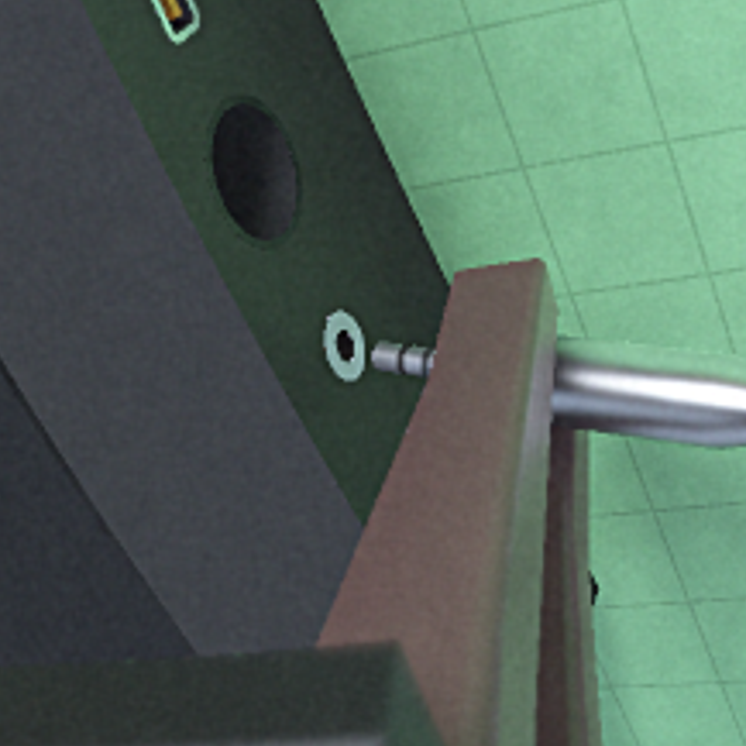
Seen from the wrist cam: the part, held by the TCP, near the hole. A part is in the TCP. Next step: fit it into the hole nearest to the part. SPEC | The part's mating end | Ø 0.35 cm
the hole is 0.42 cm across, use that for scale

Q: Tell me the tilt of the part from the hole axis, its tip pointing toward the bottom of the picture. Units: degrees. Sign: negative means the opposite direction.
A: -14.8

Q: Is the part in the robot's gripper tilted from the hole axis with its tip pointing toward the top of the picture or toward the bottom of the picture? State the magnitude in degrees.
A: Up, 14.8 degrees

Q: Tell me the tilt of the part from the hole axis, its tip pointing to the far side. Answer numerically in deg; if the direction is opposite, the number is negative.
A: 5.2

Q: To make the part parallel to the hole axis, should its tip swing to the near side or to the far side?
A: Near side

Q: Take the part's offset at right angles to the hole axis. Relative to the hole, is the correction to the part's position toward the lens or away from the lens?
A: Away from the lens

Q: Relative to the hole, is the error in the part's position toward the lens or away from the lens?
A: Toward the lens
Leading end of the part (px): (377, 355)
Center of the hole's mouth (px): (344, 346)
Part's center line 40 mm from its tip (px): (673, 395)
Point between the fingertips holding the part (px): (523, 360)
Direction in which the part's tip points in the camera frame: [-0.91, -0.06, 0.42]
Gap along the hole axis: 5.3 mm
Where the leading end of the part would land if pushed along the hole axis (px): (342, 361)
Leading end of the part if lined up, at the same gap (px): (379, 339)
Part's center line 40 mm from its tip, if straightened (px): (678, 299)
